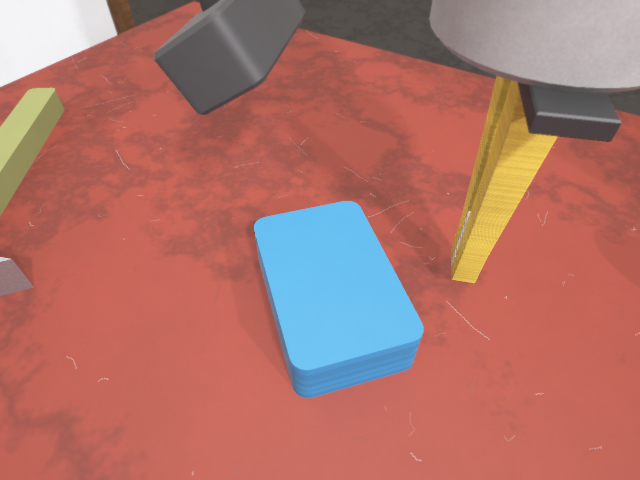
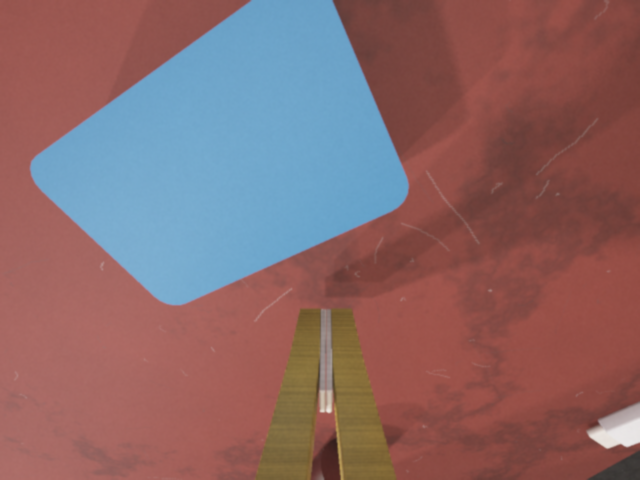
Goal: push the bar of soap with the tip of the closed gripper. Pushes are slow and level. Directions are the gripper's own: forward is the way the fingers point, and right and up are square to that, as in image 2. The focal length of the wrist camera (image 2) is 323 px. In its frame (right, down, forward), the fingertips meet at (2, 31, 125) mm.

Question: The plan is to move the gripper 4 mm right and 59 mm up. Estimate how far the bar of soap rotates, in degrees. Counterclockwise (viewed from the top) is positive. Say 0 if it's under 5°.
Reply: 24
